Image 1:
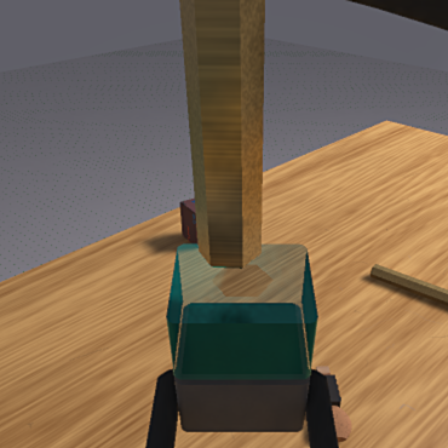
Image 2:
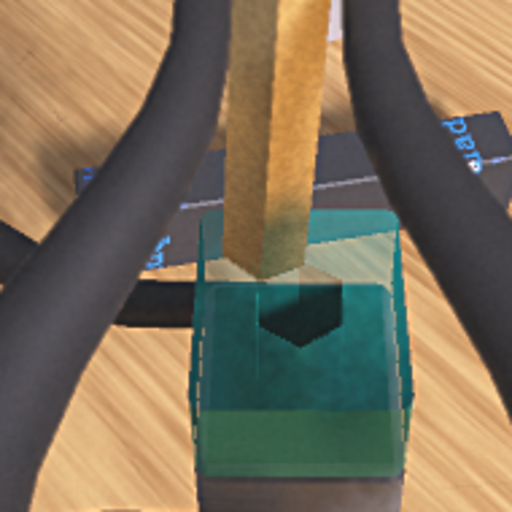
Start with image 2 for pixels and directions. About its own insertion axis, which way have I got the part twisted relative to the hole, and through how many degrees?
Clockwise, through 5.3 degrees.
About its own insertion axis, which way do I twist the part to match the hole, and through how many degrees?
Counterclockwise, through 5.3 degrees.
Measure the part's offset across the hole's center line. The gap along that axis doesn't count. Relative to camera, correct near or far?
Near
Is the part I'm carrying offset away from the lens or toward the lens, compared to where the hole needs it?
It's offset away from the lens.
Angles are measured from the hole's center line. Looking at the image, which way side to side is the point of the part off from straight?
Left
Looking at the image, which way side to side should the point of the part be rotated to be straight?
Right
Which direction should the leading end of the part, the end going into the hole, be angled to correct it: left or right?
right
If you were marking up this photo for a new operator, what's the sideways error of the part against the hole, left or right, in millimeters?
Left, 3.4 mm
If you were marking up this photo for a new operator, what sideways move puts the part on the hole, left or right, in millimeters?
Right, 3.4 mm
